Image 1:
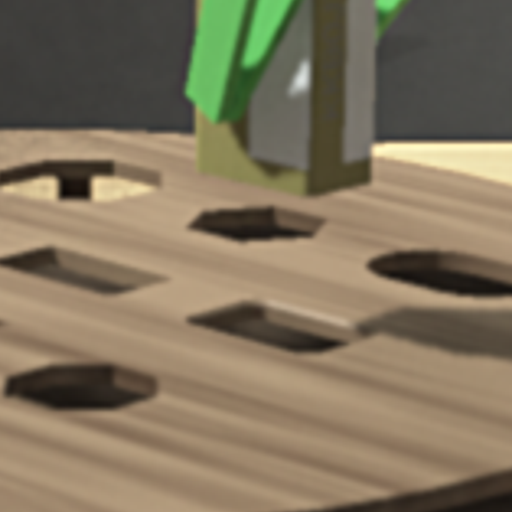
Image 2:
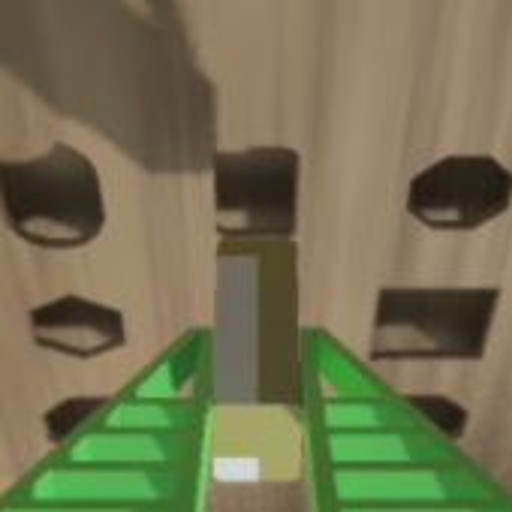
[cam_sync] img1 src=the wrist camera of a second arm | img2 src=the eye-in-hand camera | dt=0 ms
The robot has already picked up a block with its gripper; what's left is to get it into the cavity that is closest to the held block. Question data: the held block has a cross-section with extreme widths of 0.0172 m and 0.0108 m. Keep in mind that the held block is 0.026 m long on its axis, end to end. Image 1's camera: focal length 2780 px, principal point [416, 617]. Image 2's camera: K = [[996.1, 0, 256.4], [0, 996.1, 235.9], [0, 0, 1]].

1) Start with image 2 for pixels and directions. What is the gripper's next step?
It's lined up and straight, so guide it straight in.

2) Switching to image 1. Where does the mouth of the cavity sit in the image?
[282, 325]

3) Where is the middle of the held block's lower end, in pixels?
[283, 176]

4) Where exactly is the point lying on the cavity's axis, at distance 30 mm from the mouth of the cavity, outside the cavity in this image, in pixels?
[285, 54]

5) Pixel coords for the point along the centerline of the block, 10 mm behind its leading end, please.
[285, 84]

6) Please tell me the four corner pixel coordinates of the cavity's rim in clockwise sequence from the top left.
[182, 320], [257, 298], [382, 331], [308, 355]

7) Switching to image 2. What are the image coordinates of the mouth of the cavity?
[255, 195]

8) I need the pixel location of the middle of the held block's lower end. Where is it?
[256, 281]

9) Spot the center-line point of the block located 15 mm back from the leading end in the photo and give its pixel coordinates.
[256, 371]

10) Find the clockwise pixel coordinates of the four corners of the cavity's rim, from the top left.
[211, 149], [298, 148], [294, 237], [215, 238]

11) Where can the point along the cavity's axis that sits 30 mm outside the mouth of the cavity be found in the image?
[257, 360]

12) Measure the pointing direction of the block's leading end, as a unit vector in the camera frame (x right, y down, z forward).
[0.00, -0.73, 0.68]

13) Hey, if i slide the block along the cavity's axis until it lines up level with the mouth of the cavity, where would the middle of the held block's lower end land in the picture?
[255, 195]

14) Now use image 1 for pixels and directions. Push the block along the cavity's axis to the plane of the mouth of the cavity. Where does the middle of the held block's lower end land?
[281, 326]
